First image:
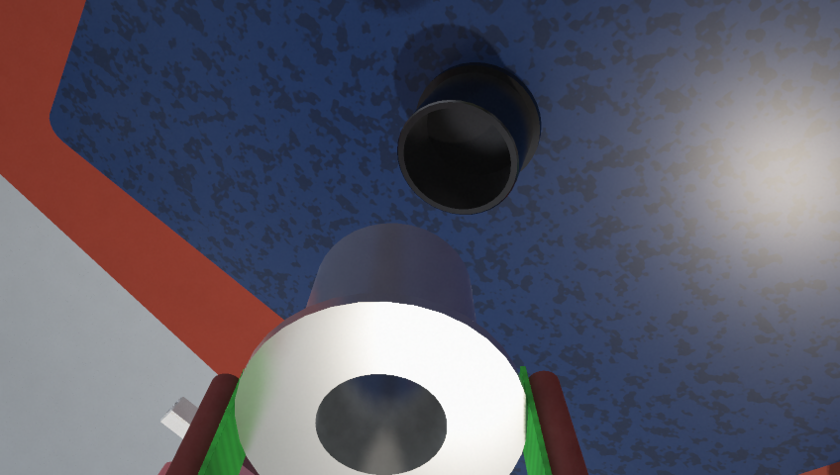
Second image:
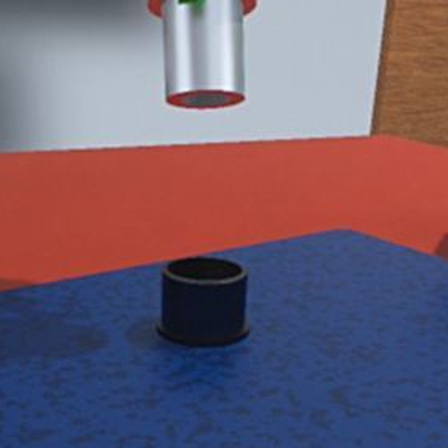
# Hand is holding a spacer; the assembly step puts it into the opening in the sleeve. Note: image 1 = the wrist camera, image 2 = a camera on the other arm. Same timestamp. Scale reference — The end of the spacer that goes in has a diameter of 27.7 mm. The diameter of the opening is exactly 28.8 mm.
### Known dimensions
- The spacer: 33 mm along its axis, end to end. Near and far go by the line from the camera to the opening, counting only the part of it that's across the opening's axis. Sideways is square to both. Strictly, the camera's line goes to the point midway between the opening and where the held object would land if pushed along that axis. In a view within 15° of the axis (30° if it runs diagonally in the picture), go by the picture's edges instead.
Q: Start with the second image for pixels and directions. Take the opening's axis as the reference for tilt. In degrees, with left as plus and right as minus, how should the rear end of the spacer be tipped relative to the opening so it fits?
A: -4°

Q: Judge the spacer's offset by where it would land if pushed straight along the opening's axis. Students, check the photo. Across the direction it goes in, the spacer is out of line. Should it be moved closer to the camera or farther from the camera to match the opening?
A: Closer

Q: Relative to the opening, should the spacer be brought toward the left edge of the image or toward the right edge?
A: It should be brought toward the right edge.

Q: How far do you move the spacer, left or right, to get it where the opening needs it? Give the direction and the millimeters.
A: 1.4 mm right

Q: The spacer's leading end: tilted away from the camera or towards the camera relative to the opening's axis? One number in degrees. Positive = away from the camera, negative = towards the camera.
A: -19

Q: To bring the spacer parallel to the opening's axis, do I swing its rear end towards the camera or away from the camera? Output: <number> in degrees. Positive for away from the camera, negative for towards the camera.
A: -19

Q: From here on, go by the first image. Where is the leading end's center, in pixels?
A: (393, 294)

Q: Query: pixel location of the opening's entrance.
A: (455, 161)

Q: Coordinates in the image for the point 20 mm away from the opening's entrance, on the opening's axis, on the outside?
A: (433, 198)

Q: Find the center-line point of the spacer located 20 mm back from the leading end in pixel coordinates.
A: (387, 364)

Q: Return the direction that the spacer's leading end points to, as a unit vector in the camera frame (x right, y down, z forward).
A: [0.01, -0.43, 0.90]

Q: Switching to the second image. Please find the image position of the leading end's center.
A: (205, 99)

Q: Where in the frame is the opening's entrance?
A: (204, 268)

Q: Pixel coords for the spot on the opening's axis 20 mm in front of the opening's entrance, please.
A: (206, 215)

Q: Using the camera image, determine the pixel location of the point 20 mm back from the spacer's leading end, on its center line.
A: (203, 38)

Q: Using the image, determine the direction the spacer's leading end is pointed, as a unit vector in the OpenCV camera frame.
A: [0.03, 0.99, 0.14]

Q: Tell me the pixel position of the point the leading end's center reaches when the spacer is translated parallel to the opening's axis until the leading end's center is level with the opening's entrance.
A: (201, 264)

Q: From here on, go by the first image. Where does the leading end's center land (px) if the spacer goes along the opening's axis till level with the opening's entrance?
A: (472, 154)
